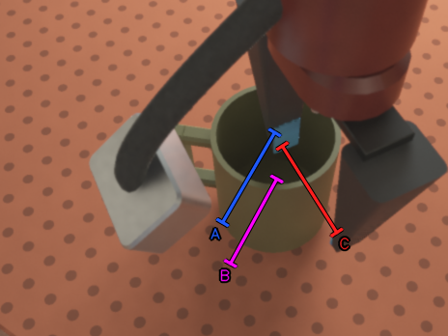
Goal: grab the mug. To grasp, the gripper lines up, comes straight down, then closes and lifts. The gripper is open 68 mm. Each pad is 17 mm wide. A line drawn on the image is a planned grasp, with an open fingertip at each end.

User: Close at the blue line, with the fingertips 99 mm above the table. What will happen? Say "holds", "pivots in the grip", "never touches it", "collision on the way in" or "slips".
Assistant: never touches it
